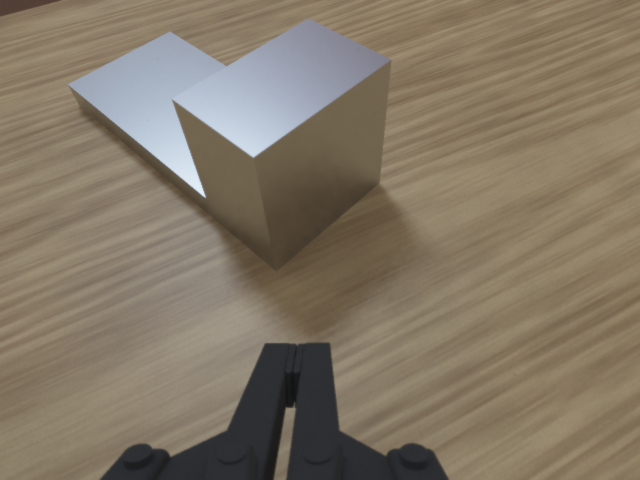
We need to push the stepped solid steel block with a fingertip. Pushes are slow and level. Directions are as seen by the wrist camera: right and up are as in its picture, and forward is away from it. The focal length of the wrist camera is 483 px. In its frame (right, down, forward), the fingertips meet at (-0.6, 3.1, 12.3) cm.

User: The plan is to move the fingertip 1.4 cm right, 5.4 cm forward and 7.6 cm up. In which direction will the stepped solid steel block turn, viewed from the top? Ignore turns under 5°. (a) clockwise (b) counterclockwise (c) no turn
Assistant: b

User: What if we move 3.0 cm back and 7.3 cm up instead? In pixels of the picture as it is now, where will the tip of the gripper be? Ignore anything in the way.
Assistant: (290, 18)
